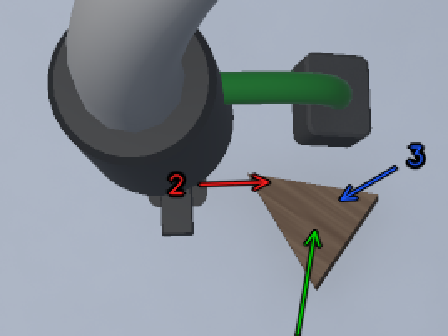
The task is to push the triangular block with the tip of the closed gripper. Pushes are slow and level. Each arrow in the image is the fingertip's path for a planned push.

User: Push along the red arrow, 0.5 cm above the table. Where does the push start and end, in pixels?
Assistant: From (199, 184) to (267, 181)

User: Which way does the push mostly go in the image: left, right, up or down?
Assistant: right

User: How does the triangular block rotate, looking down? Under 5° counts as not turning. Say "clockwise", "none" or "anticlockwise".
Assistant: clockwise
